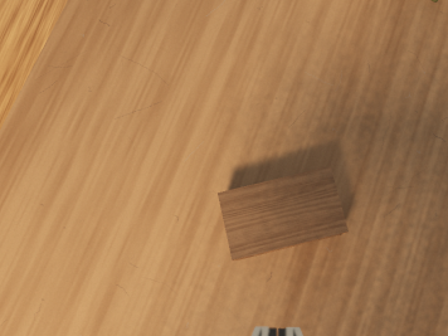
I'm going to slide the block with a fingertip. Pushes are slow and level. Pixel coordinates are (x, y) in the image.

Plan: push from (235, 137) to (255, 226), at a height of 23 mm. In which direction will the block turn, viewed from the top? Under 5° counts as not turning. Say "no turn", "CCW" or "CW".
CCW
